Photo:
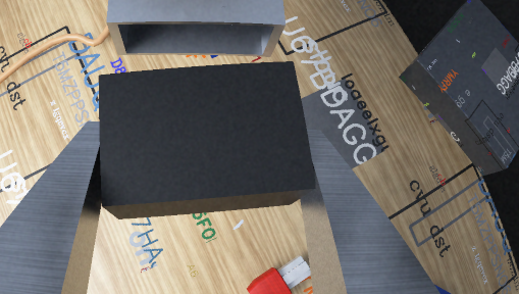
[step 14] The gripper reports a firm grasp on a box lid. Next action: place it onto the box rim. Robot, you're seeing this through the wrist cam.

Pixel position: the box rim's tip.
[195, 39]
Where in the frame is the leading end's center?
[196, 86]
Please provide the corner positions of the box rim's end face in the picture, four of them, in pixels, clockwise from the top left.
[106, 22], [285, 25], [270, 57], [117, 55]
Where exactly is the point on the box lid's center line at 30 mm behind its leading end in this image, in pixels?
[207, 199]
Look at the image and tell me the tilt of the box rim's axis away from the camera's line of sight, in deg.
63 degrees
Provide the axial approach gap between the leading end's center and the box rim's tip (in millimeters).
11 mm
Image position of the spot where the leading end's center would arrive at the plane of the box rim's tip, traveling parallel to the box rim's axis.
[196, 50]
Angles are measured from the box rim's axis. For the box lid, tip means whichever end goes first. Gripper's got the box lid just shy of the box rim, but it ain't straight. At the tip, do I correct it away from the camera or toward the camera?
Toward
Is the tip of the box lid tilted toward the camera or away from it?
away
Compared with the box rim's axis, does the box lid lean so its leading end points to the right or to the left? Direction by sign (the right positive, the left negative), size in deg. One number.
-5
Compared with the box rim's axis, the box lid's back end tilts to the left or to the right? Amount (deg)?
Right, 5 degrees
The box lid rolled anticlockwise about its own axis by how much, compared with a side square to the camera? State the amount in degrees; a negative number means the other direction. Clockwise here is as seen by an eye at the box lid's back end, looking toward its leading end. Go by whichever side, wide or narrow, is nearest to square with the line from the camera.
-4
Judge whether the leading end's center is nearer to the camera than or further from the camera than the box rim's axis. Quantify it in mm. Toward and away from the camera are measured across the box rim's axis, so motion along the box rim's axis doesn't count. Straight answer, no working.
Further, 6 mm
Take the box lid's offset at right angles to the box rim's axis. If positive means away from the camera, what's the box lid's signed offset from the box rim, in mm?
+6 mm
